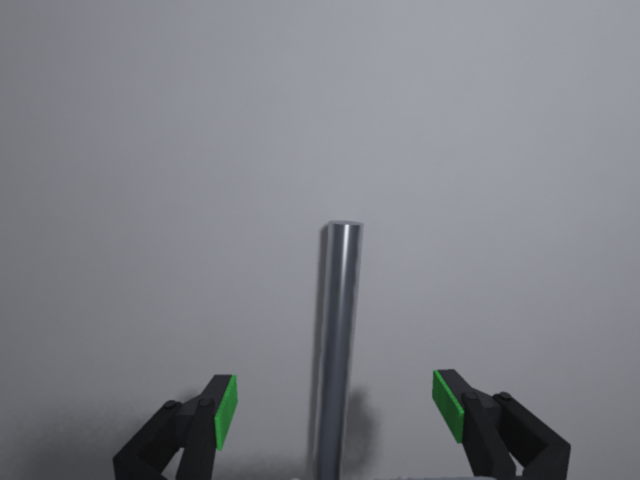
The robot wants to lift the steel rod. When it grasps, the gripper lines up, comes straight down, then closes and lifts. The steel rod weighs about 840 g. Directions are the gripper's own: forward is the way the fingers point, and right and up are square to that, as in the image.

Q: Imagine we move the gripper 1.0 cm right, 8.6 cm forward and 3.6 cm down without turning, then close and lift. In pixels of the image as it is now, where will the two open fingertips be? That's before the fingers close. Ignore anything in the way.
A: [276, 361] and [403, 358]

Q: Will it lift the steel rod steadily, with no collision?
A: Yes.
